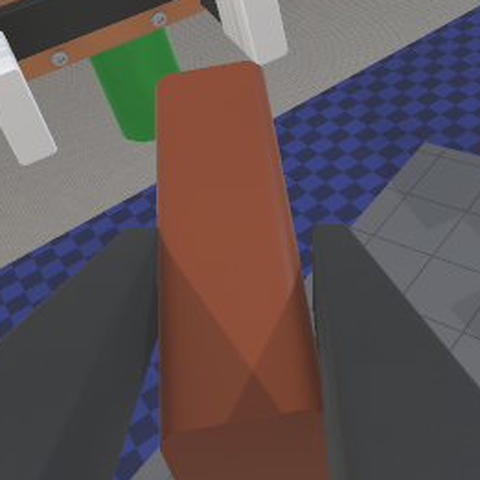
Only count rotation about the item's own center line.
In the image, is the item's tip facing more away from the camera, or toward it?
Away
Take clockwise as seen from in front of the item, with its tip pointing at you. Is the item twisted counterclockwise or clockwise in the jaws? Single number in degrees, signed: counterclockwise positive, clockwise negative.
-7
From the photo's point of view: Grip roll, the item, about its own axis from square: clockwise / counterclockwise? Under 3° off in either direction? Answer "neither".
Counterclockwise
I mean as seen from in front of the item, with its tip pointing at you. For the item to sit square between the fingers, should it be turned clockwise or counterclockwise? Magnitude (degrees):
7° counterclockwise
